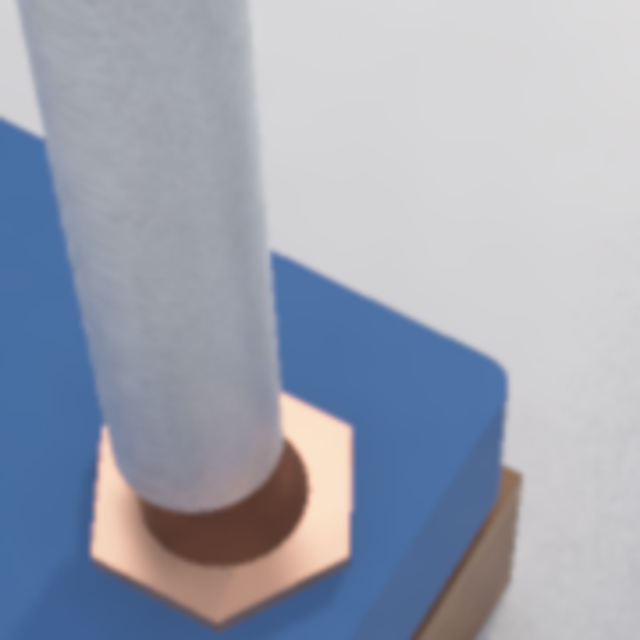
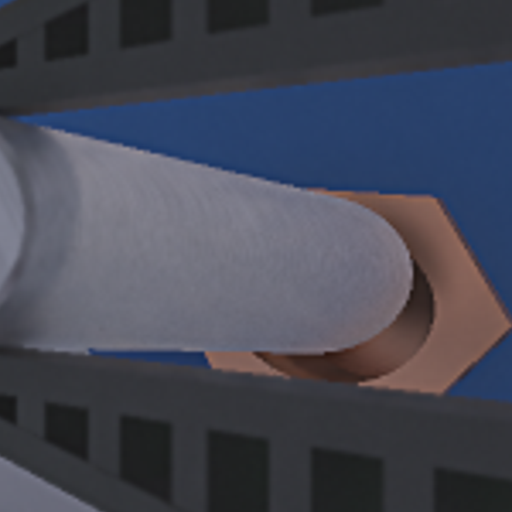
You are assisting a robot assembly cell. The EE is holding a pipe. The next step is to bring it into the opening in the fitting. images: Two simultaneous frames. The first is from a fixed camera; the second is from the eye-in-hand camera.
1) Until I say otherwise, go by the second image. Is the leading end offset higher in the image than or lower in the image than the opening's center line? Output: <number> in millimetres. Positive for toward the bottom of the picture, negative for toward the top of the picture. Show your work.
Leading end at (306, 273), opening at (329, 305)
Gap along the axis ≈ 8.2 mm
Pushed straight in, it lands at (325, 274)
Its miss has a component of 31.8 px toward the top of the picture
Scale that way ≈ 7.06 px/mm
Offset = 31.8 / 7.06 = 4.5 mm
=> -4.5
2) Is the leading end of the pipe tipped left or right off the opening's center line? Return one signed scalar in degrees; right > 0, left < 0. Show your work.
Leading end at (306, 273)
50 mm back along its center line: (184, 258)
If it were straight, that would be at (173, 270)
The difference has a component of 11.1 px right
At about 10.09 px/mm, that's 11.1 / 10.09 = 1.1 mm
Its tail end leans asin(1.1 / 50) = 1° that way, so its leading end points left
=> -1
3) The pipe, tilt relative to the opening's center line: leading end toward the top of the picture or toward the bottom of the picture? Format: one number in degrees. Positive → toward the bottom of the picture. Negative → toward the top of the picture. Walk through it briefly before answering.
Leading end at (306, 273)
50 mm back along its center line: (184, 258)
If it were straight, that would be at (173, 270)
The difference has a component of 11.8 px toward the top of the picture
At about 8.37 px/mm, that's 11.8 / 8.37 = 1.4 mm
Its tail end leans asin(1.4 / 50) = 2° that way, so its leading end points toward the bottom of the picture
=> 2
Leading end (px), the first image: (197, 436)
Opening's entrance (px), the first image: (224, 490)
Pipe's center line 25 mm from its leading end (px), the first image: (181, 324)
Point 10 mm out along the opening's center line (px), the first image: (218, 452)
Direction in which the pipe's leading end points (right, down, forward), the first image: [-0.04, 0.56, 0.83]
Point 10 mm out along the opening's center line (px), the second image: (306, 306)
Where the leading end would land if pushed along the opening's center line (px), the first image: (202, 467)
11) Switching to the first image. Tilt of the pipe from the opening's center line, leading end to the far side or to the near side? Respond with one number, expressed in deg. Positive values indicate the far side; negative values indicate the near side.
-2
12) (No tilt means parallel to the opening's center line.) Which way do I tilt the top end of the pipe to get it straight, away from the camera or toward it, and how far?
Toward the camera, 2 degrees
